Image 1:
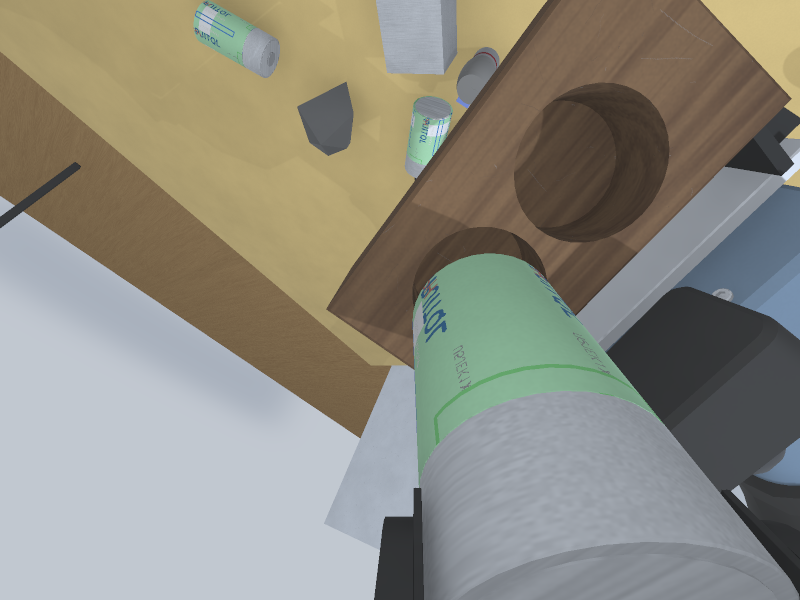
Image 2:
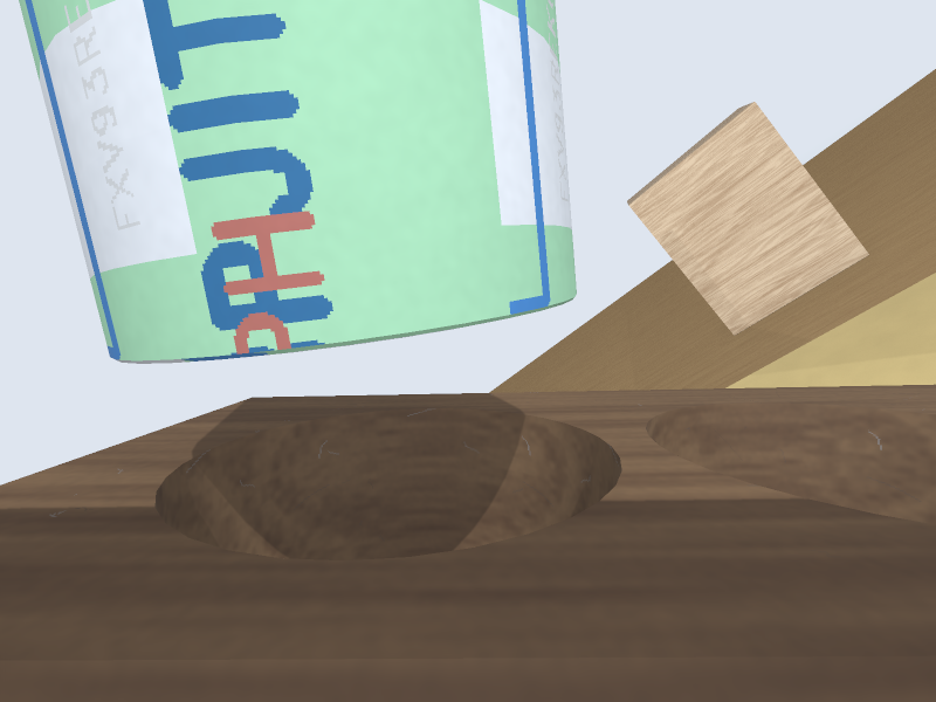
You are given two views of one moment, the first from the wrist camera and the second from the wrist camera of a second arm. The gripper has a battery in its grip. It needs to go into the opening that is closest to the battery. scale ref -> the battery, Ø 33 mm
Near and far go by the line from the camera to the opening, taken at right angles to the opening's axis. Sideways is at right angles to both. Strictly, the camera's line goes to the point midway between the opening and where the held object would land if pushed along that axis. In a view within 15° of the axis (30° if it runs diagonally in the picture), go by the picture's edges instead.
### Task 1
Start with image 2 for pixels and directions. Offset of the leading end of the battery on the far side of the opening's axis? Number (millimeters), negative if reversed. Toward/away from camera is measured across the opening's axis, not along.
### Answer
-0.4

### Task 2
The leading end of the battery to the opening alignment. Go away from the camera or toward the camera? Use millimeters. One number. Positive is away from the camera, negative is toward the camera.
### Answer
0.4

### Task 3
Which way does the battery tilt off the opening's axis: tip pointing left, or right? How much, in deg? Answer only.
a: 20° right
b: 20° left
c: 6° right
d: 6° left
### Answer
c

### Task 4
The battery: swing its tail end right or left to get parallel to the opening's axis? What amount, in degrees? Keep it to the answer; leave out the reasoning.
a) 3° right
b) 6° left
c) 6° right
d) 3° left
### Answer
c

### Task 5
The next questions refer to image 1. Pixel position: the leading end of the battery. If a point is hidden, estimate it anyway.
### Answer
(482, 319)

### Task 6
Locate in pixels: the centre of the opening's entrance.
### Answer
(479, 294)

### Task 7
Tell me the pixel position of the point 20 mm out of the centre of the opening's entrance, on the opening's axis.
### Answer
(494, 324)

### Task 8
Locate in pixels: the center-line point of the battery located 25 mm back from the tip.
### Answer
(509, 390)

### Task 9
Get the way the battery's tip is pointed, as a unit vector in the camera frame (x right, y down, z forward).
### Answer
[0.01, -0.45, 0.89]

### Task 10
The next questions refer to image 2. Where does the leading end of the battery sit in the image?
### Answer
(367, 320)

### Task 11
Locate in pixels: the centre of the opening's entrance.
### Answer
(404, 449)

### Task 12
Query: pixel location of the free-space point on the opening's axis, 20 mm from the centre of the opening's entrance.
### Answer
(396, 208)

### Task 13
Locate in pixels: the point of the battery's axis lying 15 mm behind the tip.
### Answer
(337, 122)

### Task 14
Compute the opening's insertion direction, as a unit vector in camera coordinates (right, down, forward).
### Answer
[0.02, 1.00, 0.07]

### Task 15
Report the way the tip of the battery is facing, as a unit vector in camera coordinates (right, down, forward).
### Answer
[0.12, 0.98, 0.17]

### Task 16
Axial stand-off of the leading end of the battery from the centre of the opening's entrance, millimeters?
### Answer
11.0 mm

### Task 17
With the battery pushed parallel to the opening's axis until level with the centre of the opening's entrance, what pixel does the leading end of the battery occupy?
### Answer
(372, 453)

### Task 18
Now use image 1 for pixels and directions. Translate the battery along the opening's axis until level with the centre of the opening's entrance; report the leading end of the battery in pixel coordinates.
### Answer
(475, 303)
